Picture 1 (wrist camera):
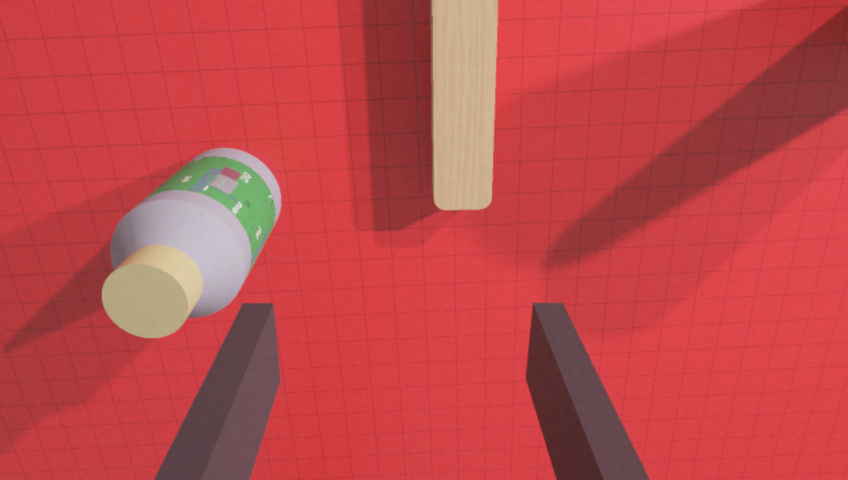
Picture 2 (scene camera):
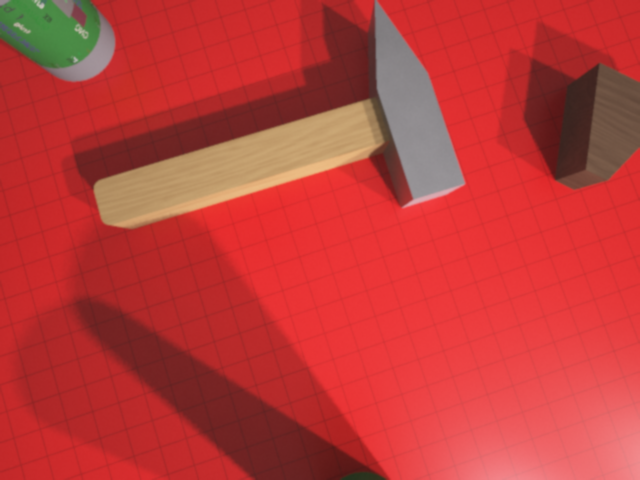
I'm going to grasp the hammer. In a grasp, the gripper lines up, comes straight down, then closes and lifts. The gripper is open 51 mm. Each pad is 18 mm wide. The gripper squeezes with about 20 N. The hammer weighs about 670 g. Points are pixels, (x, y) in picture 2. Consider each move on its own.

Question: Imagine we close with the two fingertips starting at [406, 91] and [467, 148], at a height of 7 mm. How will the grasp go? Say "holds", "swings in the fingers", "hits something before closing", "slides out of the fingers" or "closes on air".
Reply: hits something before closing

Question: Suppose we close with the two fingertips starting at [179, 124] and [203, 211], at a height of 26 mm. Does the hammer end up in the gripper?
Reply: No
